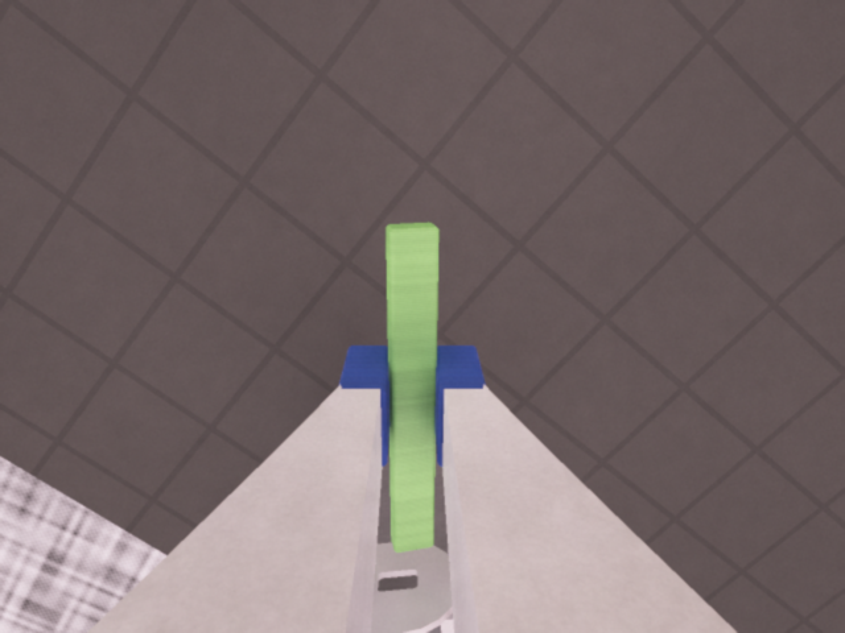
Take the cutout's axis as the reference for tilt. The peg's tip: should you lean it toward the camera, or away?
toward
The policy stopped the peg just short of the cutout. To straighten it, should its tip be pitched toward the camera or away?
Its tip should be pitched toward the camera.
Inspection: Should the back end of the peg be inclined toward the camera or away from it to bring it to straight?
The back end should be inclined 3° away from the camera.
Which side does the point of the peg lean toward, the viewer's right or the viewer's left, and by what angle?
The viewer's left, 6°
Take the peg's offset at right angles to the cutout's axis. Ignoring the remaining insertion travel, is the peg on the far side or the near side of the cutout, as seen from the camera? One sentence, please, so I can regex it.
It is on the far side.
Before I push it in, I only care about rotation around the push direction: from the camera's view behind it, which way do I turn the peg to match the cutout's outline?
Clockwise
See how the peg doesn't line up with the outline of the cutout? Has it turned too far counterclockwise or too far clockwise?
counterclockwise
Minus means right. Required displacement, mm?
4.3 mm
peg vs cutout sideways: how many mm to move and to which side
4.3 mm, left
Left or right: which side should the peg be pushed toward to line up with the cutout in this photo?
left
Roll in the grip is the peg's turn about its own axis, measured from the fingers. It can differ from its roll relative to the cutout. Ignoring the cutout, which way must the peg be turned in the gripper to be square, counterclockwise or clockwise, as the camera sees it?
It must be turned clockwise in the gripper.
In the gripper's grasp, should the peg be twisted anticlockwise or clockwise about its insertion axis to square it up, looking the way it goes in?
Clockwise
